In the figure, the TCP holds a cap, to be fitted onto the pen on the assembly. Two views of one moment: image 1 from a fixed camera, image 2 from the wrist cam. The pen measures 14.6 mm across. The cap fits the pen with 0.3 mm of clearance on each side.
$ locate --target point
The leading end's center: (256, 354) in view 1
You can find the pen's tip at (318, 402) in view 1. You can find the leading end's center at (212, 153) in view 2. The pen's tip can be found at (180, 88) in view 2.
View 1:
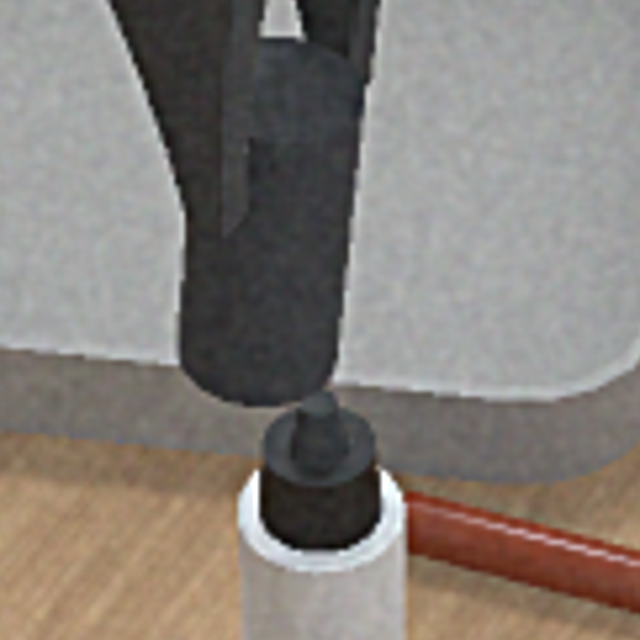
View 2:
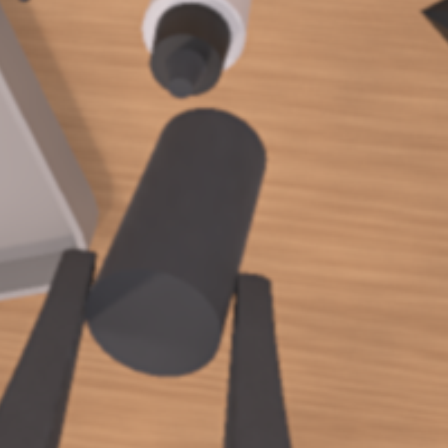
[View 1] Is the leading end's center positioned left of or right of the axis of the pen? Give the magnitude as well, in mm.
6.8 mm left

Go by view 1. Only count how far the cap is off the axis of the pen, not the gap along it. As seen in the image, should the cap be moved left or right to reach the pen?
Right

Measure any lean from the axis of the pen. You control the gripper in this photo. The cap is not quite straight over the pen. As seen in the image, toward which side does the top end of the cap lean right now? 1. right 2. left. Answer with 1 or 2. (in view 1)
1

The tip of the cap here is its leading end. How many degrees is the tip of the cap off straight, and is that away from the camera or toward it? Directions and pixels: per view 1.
3°, toward the camera

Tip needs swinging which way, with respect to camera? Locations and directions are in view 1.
Away from the camera.

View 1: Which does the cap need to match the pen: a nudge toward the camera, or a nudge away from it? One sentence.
It needs a nudge away from the camera.

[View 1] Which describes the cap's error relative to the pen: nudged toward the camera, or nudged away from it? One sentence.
It's nudged toward the camera.
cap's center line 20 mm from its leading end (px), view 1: (269, 219)
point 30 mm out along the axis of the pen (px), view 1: (314, 212)
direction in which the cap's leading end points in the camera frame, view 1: [-0.06, 0.76, 0.65]
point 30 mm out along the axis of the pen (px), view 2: (151, 205)
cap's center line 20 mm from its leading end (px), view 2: (184, 232)
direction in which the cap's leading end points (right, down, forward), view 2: [0.21, -0.43, 0.88]
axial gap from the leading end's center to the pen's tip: 12.2 mm
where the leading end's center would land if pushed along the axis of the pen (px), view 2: (219, 110)
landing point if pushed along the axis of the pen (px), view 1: (259, 429)

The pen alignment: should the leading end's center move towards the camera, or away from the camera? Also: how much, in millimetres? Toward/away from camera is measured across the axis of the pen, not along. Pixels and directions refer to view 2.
2.7 mm towards

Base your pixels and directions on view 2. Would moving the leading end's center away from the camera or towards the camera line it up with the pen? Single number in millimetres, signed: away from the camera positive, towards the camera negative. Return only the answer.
-2.7
